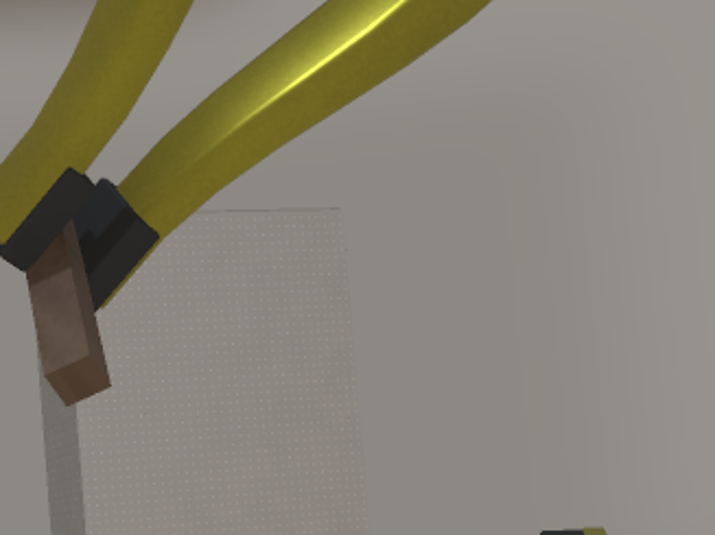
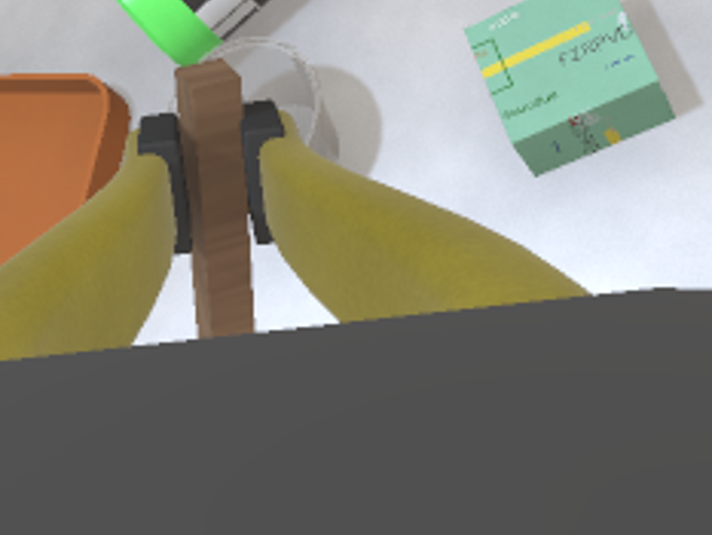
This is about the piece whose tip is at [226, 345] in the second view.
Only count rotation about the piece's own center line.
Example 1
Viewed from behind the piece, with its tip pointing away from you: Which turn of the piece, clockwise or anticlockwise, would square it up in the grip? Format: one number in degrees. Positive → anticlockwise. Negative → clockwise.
-19
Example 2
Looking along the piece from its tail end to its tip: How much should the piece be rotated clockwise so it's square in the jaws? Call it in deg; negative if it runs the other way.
+19
